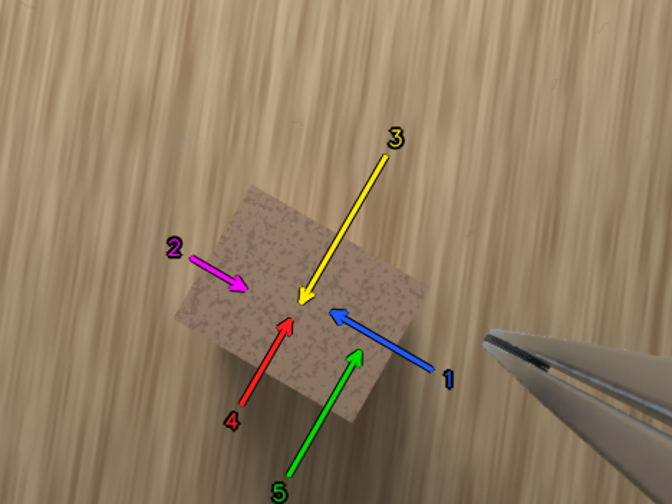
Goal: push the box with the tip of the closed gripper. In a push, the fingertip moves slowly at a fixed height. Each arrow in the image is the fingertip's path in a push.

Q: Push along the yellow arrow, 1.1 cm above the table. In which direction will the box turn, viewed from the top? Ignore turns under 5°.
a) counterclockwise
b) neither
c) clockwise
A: b
